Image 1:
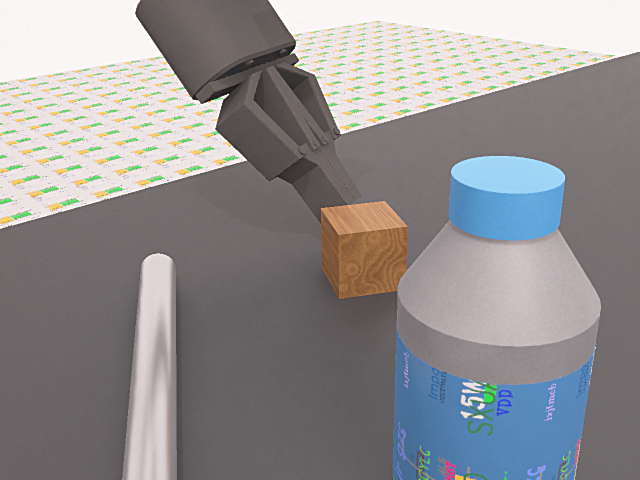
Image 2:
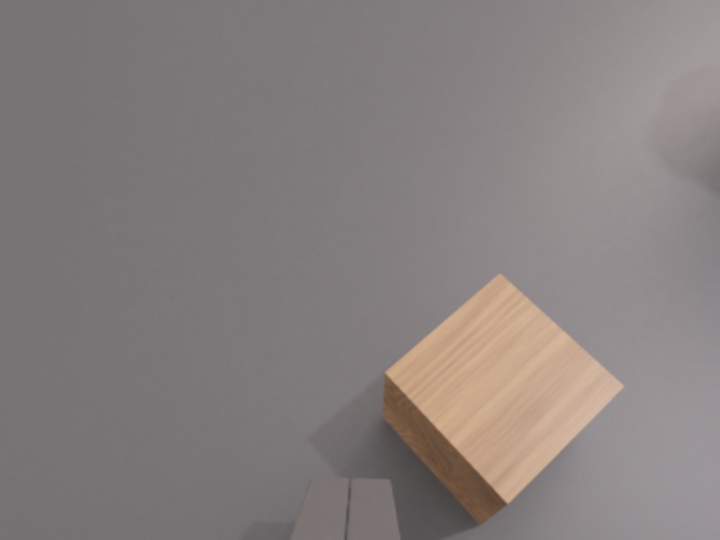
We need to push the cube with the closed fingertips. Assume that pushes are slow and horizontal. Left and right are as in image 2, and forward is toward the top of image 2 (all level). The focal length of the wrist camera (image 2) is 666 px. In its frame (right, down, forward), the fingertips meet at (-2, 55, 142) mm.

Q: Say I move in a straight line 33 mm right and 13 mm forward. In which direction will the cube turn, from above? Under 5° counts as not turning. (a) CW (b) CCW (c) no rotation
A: b
